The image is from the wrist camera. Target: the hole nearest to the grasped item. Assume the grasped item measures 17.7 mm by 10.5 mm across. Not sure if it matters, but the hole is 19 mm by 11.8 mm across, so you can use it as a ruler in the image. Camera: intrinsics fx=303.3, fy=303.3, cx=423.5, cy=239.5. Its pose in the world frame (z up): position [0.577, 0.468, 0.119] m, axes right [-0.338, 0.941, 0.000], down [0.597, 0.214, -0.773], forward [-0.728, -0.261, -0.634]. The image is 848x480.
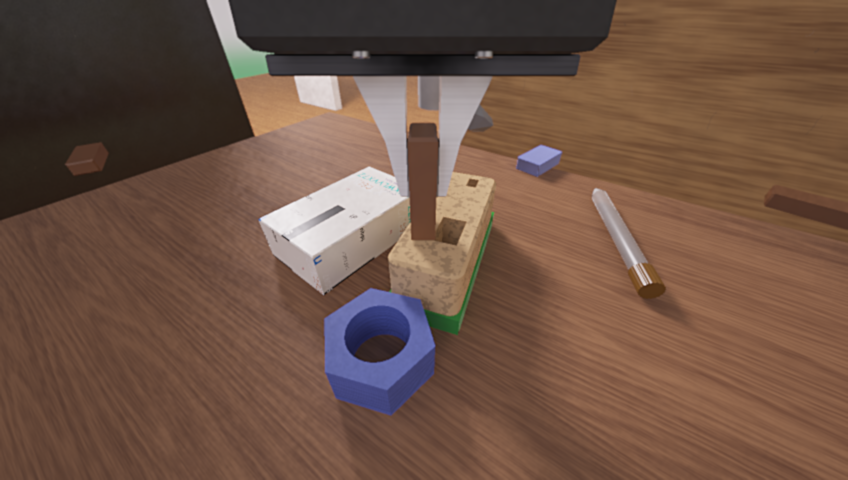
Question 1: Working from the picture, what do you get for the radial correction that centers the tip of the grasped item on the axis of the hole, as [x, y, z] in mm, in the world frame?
[-4.0, 11.4, 0.0]
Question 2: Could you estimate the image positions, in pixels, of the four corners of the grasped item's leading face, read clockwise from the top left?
(414,220), (431,220), (432,240), (413,240)
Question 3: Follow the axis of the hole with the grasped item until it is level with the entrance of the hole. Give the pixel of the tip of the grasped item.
(423,230)
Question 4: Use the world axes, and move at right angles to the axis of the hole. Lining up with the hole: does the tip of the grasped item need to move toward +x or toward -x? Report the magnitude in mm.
-x, 4.0 mm
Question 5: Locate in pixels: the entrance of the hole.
(449,230)
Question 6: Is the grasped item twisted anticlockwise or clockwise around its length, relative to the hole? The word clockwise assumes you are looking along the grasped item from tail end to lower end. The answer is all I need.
anticlockwise
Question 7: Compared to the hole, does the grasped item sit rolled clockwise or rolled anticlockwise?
anticlockwise
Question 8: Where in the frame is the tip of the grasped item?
(423,229)
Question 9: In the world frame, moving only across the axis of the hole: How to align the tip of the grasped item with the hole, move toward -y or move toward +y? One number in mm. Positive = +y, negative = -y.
+11.4
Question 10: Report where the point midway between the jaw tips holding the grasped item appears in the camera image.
(423,193)
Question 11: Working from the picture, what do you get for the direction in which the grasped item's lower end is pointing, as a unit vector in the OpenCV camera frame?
[0.00, 0.77, 0.63]
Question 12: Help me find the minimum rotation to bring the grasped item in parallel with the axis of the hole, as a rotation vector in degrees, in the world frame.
[0, 0, 0]
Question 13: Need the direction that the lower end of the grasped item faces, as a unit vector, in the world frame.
[0.00, 0.00, -1.00]
